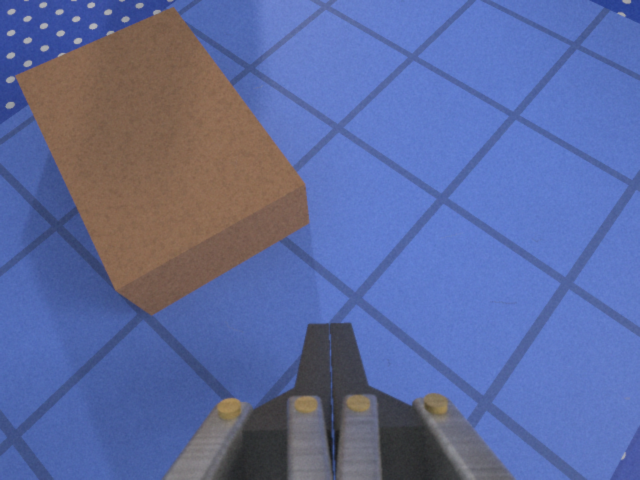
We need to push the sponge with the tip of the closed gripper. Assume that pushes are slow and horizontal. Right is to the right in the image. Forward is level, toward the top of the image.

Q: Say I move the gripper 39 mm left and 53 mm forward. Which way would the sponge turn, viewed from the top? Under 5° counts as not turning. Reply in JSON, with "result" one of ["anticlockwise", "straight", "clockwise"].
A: {"result": "straight"}
